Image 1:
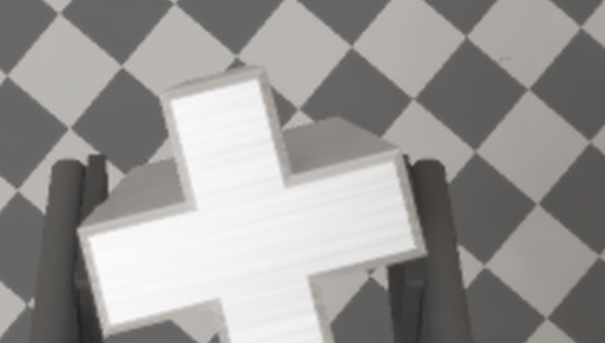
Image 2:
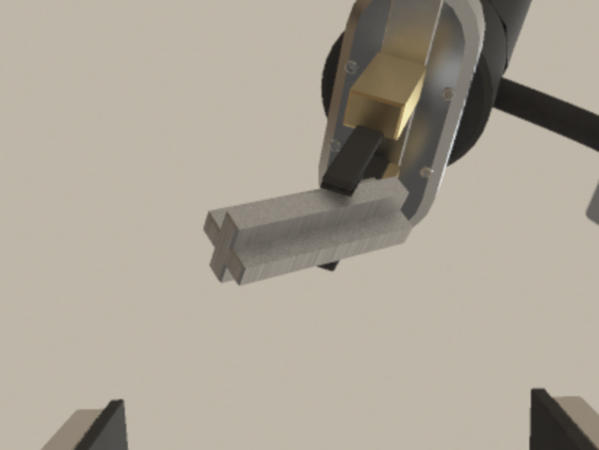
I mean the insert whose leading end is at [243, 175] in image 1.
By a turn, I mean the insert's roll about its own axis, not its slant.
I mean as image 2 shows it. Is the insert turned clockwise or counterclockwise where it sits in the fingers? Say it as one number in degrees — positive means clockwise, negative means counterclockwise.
14
